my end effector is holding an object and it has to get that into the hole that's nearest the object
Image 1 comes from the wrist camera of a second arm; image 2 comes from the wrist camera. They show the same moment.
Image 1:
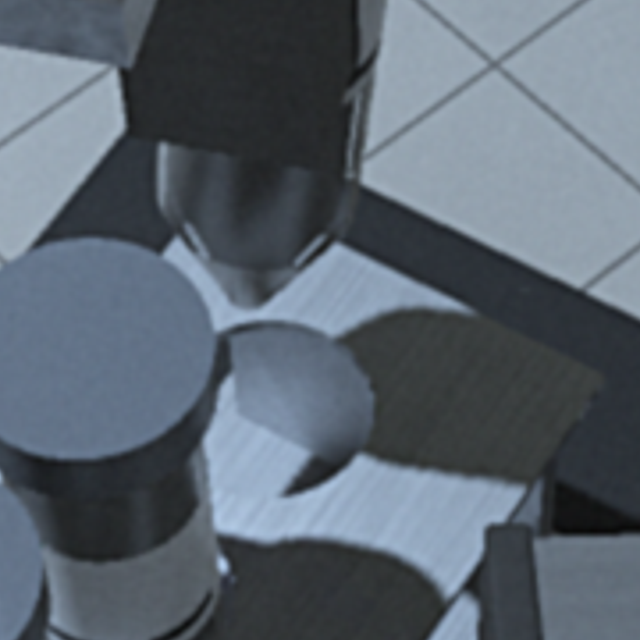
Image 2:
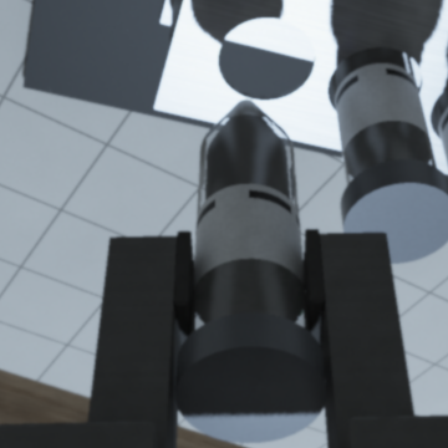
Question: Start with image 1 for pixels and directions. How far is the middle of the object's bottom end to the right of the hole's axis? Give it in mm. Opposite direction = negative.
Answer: -1.0
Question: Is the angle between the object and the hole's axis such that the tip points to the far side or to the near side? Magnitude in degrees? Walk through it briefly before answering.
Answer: If it were straight, the object would be seen about 35° from end-on
It's seen about 34° from end-on
Its back end leans 35 - 34 = 1° to the near side, so its tip points to the far side
Answer: 1° to the far side
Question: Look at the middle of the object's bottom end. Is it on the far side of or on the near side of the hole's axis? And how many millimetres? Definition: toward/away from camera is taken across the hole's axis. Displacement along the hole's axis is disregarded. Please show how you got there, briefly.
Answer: Image 1: tip at (248, 290), hole at (267, 408)
Image 2: tip at (246, 108), hole at (266, 61)
Let g be the gap along the axis, d the offset away from image 1's camera, and s the offset to the right in image 1
s ≈ -1.0 mm
In image 1 it looks 11.2 mm out along the axis: 0.55 g + 0.84 d = 11.2
In image 2 it looks -4.8 mm across the axis (right is positive): -0.96 d - 0.27 s = -4.8
Solving: g = 12.3 mm, d = 5.3 mm
Answer: 5.3 mm to the far side
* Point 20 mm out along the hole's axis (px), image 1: (258, 289)
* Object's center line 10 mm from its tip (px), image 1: (254, 229)
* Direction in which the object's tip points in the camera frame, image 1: [-0.06, 0.45, 0.89]
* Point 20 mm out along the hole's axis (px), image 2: (270, 121)
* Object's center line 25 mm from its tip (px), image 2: (247, 181)
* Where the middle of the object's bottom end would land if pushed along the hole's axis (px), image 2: (244, 72)
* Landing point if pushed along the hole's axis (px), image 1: (254, 364)
